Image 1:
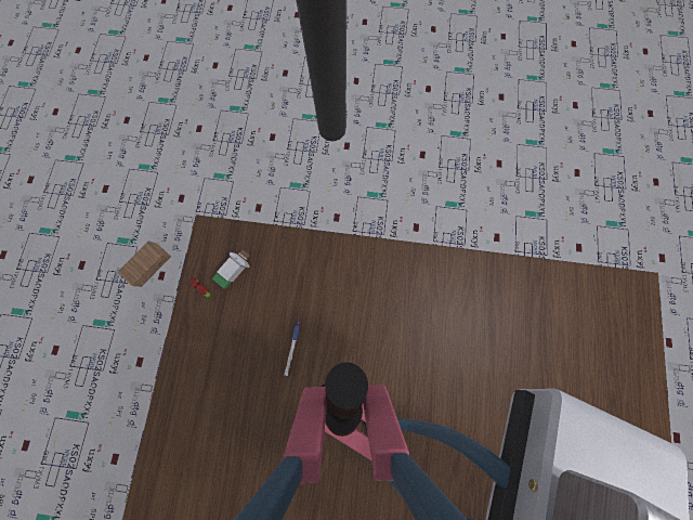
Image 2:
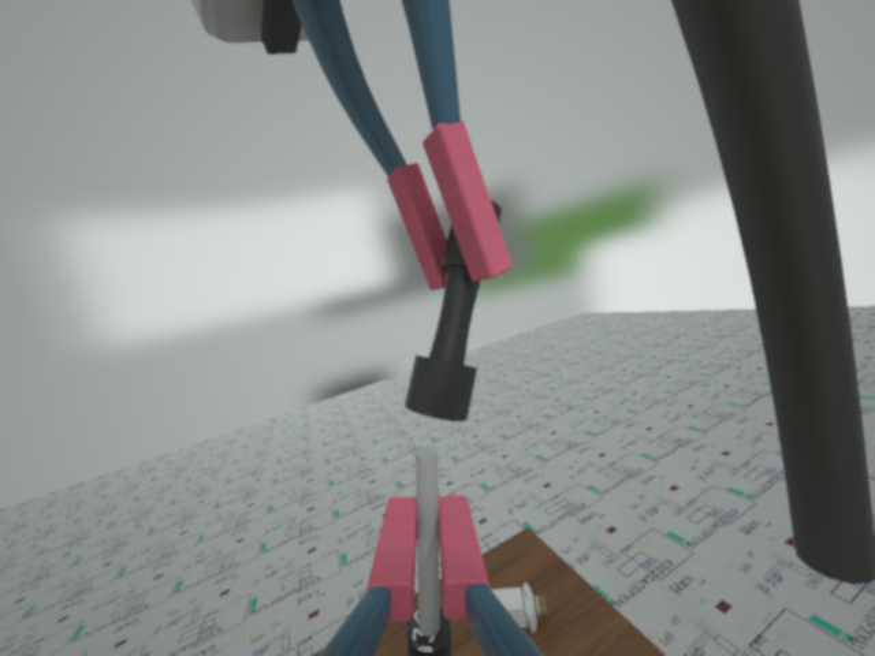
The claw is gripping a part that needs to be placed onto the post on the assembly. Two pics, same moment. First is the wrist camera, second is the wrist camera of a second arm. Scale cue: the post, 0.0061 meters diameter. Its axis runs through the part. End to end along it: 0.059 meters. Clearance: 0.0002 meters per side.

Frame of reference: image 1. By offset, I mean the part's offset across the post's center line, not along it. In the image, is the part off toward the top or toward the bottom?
Top
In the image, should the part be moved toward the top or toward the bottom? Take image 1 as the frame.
Bottom
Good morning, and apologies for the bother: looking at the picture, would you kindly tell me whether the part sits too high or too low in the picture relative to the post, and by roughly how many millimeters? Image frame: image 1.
Too high, by 3.0 mm
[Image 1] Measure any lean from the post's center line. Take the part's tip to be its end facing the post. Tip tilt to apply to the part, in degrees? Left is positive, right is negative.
+4.7°
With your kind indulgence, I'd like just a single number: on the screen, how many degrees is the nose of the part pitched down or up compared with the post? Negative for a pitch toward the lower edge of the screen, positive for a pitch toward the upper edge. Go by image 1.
-17.0°
